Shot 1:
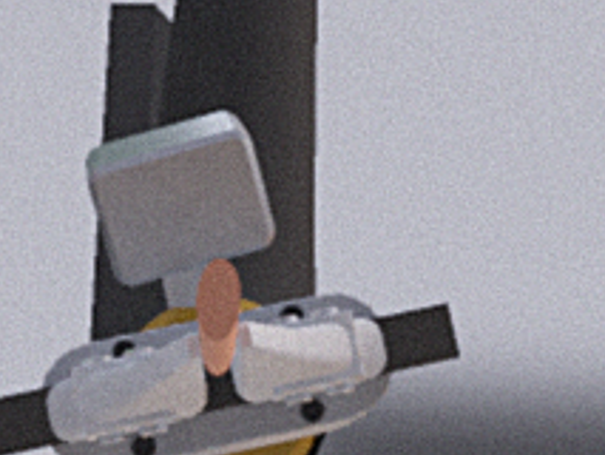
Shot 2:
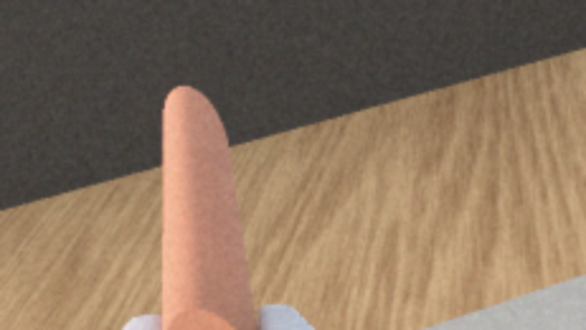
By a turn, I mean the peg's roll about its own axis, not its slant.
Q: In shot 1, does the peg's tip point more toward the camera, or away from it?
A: Toward
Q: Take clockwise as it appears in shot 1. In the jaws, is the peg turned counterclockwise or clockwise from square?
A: Clockwise
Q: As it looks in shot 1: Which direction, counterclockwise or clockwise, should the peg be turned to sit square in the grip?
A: Counterclockwise
